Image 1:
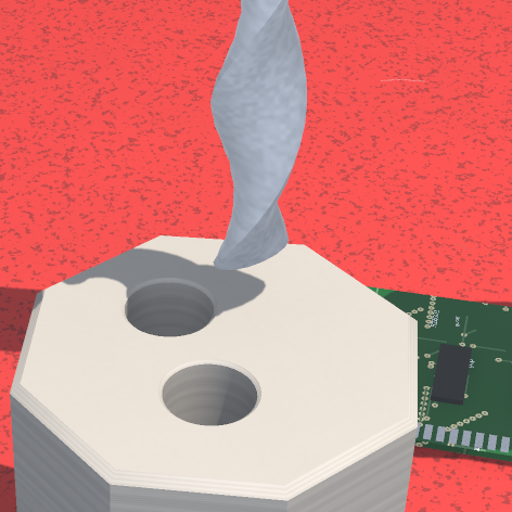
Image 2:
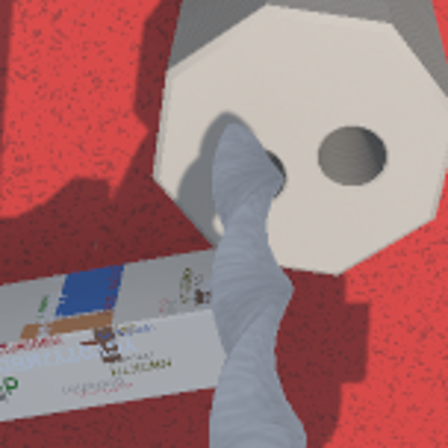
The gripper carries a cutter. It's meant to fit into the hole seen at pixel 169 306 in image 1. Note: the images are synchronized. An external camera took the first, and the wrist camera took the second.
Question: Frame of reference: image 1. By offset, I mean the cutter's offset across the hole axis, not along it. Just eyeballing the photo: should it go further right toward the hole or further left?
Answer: It should go further left.
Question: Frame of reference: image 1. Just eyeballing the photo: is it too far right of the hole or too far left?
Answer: It's too far right.
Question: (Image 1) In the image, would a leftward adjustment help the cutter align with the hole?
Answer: Yes
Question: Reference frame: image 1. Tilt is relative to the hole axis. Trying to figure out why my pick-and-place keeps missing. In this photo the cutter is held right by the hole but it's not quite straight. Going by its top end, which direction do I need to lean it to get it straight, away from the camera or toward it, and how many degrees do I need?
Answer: Away from the camera, 3°
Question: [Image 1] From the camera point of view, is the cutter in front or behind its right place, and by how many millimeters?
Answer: Behind, 1.3 mm
